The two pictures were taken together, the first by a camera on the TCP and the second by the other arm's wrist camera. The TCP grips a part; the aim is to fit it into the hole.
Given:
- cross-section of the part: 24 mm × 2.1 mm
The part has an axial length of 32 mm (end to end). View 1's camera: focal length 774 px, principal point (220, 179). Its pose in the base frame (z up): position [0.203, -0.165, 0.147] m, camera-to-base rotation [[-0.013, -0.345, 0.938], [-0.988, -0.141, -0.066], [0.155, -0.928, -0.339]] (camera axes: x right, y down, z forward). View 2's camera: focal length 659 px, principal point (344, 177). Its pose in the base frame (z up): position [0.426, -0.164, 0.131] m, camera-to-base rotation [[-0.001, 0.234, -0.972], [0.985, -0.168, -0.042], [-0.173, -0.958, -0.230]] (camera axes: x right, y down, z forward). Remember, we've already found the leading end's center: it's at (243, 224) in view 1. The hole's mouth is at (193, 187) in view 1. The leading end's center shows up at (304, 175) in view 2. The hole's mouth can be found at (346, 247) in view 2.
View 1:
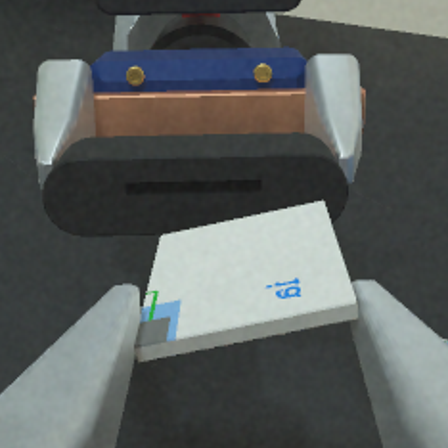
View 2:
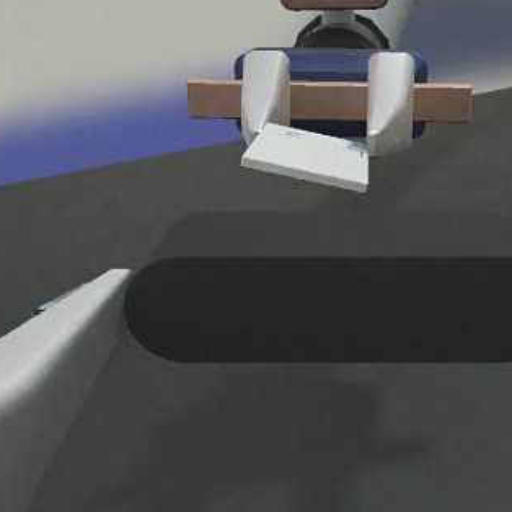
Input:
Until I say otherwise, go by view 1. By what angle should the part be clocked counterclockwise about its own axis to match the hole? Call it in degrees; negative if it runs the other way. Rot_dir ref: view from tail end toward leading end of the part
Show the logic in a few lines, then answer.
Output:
Across its leading end, its midline runs from (162, 241) to (324, 206)
Matched to the hole, that would run from (160, 225) to (326, 223)
So it's rolled about 12° counterclockwise
=> -12
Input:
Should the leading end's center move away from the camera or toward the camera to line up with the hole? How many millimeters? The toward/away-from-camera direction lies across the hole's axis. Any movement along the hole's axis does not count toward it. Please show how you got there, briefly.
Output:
View 1: leading end at (243, 224), hole at (193, 187)
View 2: leading end at (304, 175), hole at (346, 247)
Let g be the gap along the axis, d the offset away from view 1's camera, and s the offset to the right in view 1
s ≈ 7.8 mm
In view 1 it looks 4.8 mm out along the axis: 0.29 g + 0.95 d - 0.09 s = 4.8
In view 2 it looks 13.5 mm out along the axis: 0.4 g - 0.92 d + 0.01 s = 13.5
Solving: g = 27.5 mm, d = -2.6 mm
=> away, 2.6 mm
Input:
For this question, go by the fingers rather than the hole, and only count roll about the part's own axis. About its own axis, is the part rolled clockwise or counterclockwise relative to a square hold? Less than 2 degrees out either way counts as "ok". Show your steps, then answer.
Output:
Across its leading end, its midline runs from (162, 241) to (324, 206)
Square in the fingers, that would run from (160, 226) to (326, 222)
So it's rolled about 12° counterclockwise
=> counterclockwise
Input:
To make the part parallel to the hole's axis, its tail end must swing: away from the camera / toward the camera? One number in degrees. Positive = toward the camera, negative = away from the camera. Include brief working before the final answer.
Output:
If it were straight, the part would be seen about 20° from end-on
It's seen about 21° from end-on
Its tail end leans 21 - 20 = 1° away from the camera, so its leading end points toward the camera
=> 1
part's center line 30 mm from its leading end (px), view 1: (245, 324)
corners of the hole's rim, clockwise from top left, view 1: (125, 182), (261, 179), (261, 192), (126, 195)
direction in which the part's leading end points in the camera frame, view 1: [0.02, -0.30, 0.95]
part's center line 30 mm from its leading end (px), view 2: (316, 139)
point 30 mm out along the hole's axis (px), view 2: (345, 185)
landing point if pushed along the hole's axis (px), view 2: (293, 230)
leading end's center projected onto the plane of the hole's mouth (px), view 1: (236, 172)
